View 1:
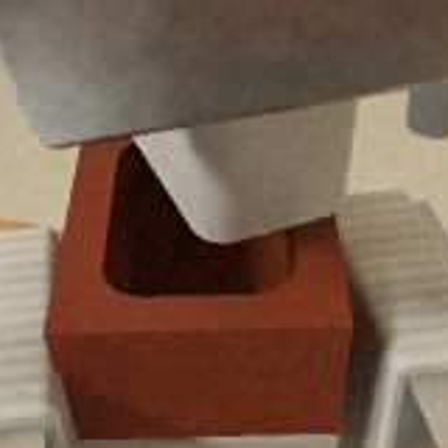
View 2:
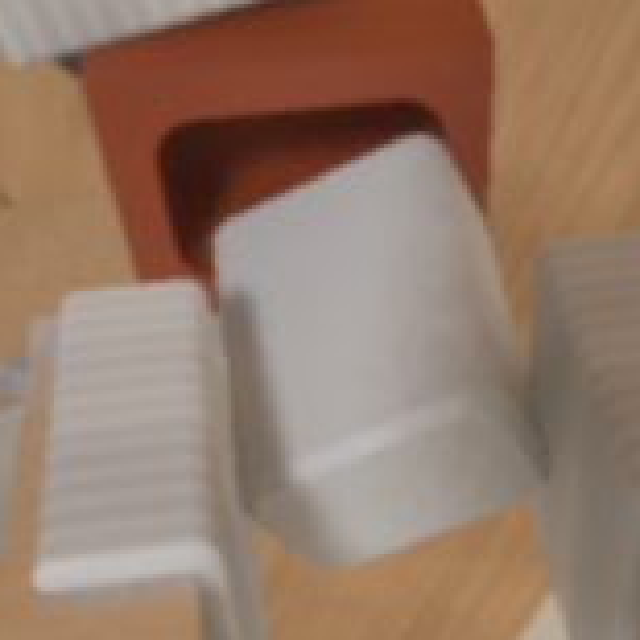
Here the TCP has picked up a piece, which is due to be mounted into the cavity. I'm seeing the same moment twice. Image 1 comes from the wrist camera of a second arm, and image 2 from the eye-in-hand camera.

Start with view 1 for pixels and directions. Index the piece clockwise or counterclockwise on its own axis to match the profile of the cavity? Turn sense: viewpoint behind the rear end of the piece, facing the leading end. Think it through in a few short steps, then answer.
Across its leading end, its midline runs from (171, 185) to (290, 155)
Matched to the cavity, that would run from (166, 170) to (296, 170)
So it's rolled about 23° counterclockwise
Answer: Clockwise
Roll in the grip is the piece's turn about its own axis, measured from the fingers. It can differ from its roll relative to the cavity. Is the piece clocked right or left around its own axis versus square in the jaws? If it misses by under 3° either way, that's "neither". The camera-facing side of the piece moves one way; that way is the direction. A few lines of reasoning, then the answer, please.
Across its leading end, its midline runs from (171, 185) to (290, 155)
Square in the fingers, that would run from (166, 170) to (296, 170)
So it's rolled about 23° right
Answer: Right
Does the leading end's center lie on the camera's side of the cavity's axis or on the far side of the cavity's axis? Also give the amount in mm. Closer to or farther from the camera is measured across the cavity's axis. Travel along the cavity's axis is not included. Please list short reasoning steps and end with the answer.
View 1: leading end at (231, 170), cavity at (200, 207)
View 2: leading end at (351, 230), cavity at (307, 194)
Let g be the gap along the axis, d the offset away from view 1's camera, and s the offset to the right in view 1
s ≈ 2.9 mm
In view 1 it looks 3.0 mm out along the axis: 0.8 g + 0.6 d - 0.02 s = 3.0
In view 2 it looks 3.0 mm across the axis (right is positive): 1.0 d - 0.01 s = 3.0
Solving: g = 1.6 mm, d = 3.0 mm
Answer: Far side, 3.0 mm
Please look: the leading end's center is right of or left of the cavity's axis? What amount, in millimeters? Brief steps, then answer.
Leading end at (231, 170), cavity at (200, 207)
Gap along the axis ≈ 1.6 mm
Pushed straight in, it lands at (232, 185)
Its miss has a component of 32.8 px right
Scale that way ≈ 11.34 px/mm
Offset = 32.8 / 11.34 = 2.9 mm
Answer: Right, 2.9 mm
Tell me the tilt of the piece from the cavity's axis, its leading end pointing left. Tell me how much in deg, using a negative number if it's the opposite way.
2
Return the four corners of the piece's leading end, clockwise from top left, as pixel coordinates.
(135, 131), (247, 105), (339, 213), (212, 249)
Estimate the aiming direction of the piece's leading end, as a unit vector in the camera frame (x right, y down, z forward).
[-0.02, 0.63, 0.77]
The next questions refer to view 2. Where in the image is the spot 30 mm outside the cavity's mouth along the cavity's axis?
(357, 485)
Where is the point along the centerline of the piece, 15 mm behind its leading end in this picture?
(376, 366)
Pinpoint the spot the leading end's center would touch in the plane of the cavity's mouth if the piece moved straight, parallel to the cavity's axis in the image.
(348, 218)
